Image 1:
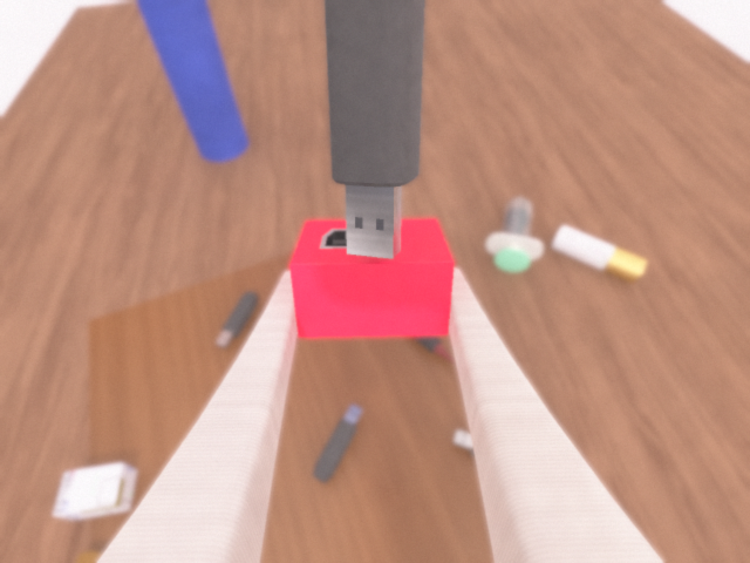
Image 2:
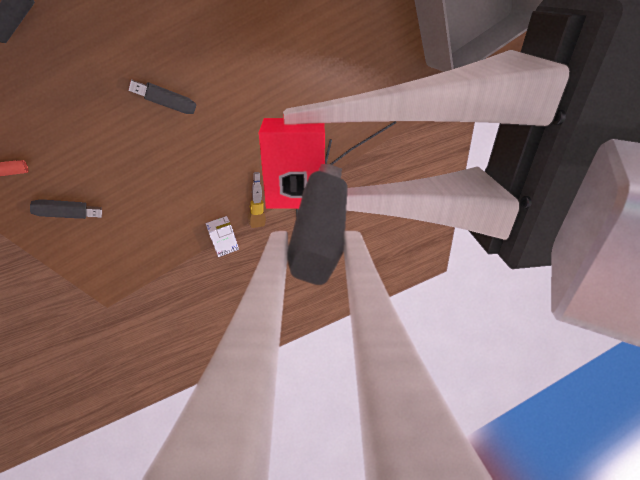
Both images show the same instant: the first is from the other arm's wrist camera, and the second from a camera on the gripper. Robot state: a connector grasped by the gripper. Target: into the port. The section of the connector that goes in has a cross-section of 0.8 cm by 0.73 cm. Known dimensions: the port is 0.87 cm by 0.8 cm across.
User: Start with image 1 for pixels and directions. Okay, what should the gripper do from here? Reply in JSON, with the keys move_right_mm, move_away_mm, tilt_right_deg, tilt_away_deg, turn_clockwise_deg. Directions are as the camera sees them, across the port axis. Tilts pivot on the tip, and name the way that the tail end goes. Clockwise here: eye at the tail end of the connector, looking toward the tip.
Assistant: {"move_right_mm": -5.2, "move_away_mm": 12.5, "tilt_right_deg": -1, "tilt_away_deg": -6, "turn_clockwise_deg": -20}
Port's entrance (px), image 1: (348, 238)
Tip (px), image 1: (376, 250)
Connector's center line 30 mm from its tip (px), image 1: (376, 52)
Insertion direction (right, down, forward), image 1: [0.01, 0.88, 0.48]
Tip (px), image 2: (327, 174)
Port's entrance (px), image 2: (293, 185)
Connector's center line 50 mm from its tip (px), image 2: (312, 265)
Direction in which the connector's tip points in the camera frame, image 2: [0.09, -0.58, 0.81]
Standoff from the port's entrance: 0.003 m
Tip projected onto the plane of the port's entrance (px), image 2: (327, 171)
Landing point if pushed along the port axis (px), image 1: (377, 265)
